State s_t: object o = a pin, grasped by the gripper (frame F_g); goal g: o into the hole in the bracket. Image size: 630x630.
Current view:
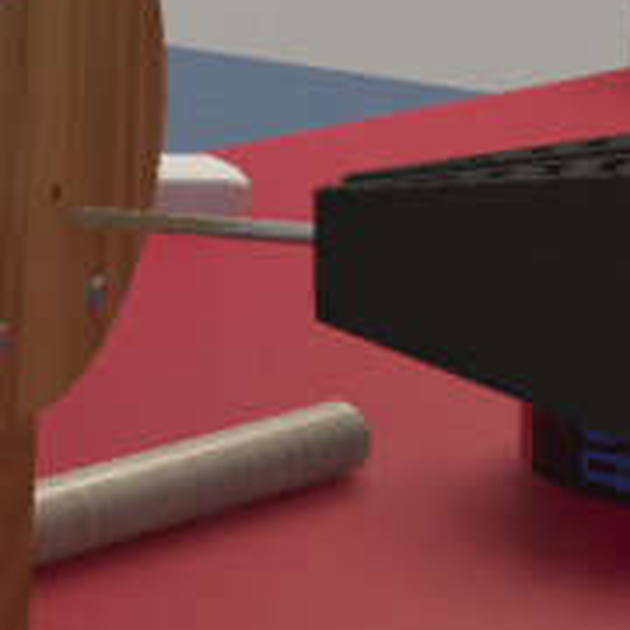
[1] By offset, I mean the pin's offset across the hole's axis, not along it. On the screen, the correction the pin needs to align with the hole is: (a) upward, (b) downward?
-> (a) upward

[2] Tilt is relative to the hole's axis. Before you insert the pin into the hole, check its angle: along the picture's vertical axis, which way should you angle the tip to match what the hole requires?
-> Up

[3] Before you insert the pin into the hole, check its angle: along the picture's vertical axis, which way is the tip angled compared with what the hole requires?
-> Down
